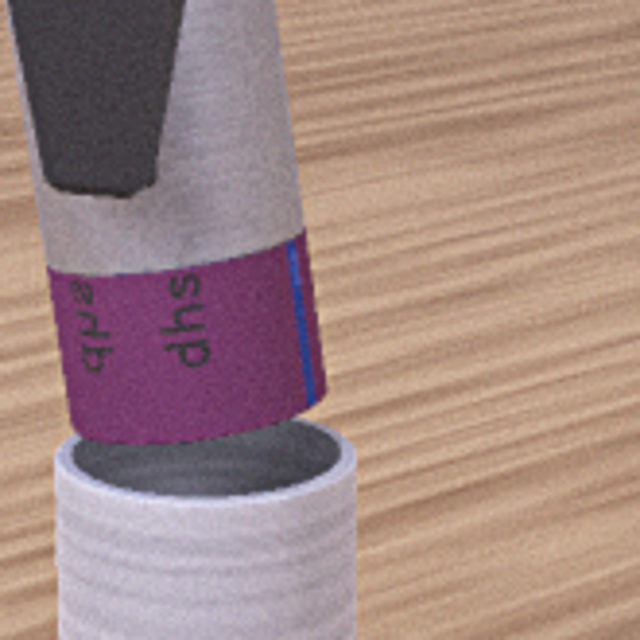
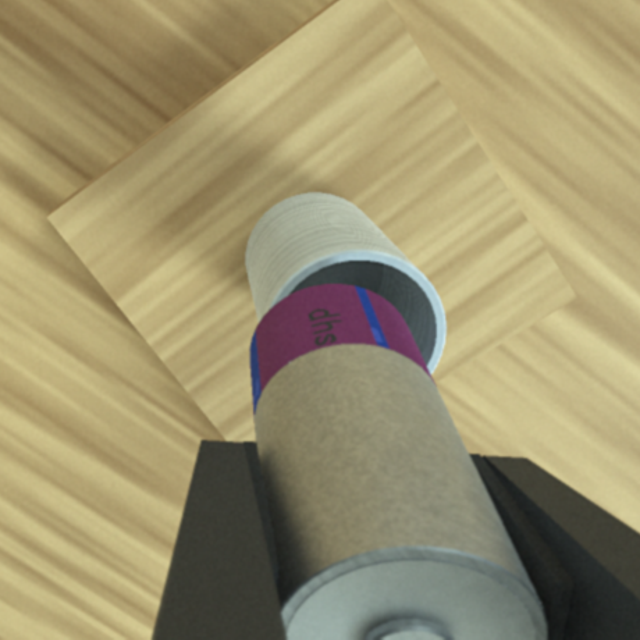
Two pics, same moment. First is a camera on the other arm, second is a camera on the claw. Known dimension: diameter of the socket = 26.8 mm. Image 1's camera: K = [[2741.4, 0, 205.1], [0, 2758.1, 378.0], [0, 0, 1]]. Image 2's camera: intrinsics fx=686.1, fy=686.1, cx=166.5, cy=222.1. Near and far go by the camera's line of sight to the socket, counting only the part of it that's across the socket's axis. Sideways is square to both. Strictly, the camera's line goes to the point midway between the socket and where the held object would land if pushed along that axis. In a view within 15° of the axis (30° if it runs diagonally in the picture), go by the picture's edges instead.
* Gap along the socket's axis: 2.8 mm
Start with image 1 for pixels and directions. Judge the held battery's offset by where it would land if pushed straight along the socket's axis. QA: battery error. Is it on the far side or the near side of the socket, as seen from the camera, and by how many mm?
Far side, 4.9 mm
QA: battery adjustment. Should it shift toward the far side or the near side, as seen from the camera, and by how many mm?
Near side, 4.9 mm
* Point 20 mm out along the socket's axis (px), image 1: (204, 254)
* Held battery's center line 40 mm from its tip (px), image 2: (384, 560)
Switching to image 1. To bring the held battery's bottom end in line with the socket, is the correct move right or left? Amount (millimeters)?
Right, 0.6 mm
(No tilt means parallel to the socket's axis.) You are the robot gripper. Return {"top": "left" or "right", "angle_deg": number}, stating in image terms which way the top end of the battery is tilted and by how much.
{"top": "left", "angle_deg": 7.6}
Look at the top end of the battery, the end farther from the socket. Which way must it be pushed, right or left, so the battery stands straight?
Right
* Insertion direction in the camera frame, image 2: [0.04, -0.26, 0.97]
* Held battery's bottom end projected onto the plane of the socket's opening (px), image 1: (200, 436)
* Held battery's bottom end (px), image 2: (329, 353)
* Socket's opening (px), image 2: (354, 336)
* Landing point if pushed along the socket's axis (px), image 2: (326, 345)
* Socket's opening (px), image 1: (206, 451)
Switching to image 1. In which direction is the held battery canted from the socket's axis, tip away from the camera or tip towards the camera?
Towards
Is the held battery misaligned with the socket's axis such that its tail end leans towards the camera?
No
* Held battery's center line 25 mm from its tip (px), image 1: (164, 164)
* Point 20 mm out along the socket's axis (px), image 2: (387, 397)
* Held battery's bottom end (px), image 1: (199, 410)
